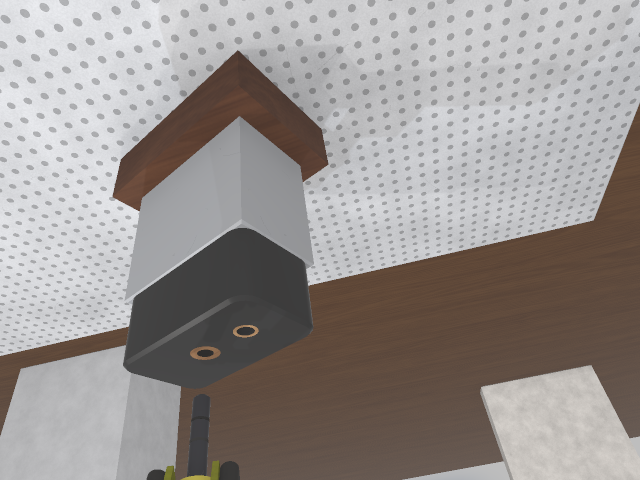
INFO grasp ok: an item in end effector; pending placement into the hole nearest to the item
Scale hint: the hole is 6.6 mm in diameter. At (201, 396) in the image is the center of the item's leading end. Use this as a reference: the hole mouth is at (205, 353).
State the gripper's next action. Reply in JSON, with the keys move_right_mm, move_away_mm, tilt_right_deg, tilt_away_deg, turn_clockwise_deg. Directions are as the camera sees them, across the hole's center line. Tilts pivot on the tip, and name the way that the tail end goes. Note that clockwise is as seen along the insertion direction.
{"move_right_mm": 0.6, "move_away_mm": -0.1, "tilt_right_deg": 1, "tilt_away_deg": 8, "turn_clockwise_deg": 0}
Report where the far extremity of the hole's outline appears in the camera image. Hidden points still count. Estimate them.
(205, 356)
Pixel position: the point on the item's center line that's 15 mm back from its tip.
(199, 437)
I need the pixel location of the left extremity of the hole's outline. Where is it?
(196, 353)
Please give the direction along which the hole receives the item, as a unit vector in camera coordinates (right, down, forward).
[-0.12, -0.77, 0.62]
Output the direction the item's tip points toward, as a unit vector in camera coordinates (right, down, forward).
[-0.13, -0.67, 0.73]
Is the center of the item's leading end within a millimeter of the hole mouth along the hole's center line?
no
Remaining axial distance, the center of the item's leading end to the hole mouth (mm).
17.4 mm
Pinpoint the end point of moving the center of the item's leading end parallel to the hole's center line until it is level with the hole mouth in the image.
(203, 353)
